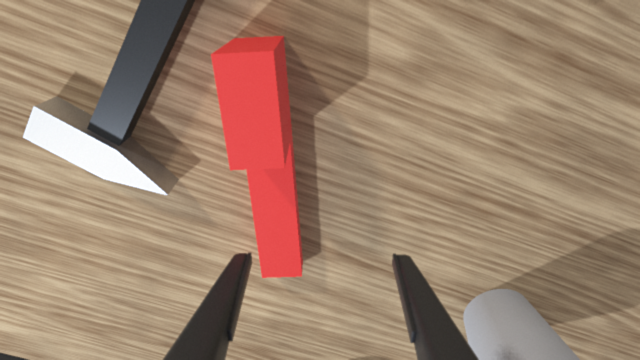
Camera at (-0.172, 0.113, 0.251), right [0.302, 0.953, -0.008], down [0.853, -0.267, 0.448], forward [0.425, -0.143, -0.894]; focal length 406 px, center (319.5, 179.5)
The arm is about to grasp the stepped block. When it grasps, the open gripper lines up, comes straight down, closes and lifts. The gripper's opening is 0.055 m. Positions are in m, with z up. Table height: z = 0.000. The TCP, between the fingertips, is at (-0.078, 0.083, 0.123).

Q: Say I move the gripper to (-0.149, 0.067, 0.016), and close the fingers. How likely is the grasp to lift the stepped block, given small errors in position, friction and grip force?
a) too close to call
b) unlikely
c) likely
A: c

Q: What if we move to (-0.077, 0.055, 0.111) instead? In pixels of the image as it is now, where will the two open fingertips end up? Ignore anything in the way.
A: (197, 259) and (325, 260)

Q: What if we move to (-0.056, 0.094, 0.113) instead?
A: (297, 276) and (425, 277)
